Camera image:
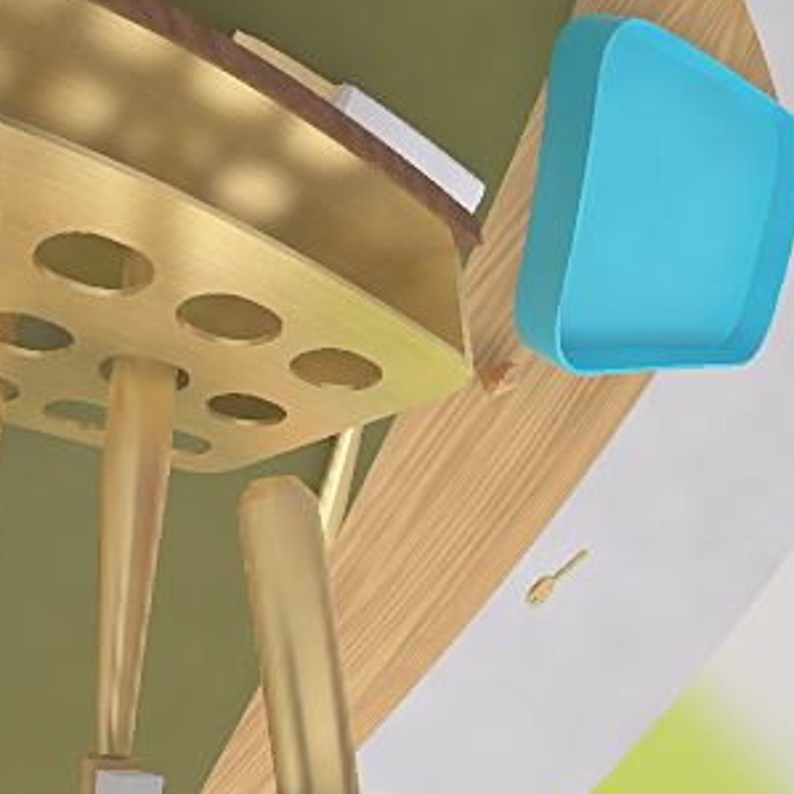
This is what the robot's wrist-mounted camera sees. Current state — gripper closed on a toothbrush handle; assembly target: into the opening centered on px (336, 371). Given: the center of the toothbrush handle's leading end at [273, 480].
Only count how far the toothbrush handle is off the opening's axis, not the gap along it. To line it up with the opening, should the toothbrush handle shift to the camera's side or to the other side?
the other side
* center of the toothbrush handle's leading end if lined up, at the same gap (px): [336, 503]
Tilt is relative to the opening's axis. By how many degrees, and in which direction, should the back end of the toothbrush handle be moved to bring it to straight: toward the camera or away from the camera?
7°, toward the camera
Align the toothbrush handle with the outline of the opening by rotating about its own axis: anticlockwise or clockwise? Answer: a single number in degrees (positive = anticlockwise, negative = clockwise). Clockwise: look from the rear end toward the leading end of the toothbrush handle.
-25
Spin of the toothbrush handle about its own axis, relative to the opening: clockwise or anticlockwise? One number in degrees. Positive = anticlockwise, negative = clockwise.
25
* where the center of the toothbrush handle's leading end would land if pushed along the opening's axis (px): [276, 339]
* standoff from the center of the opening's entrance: 28.4 mm
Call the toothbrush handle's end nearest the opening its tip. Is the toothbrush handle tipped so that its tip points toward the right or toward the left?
Its tip points toward the left.
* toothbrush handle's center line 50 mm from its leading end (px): [315, 764]
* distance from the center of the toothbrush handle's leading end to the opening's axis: 17.2 mm
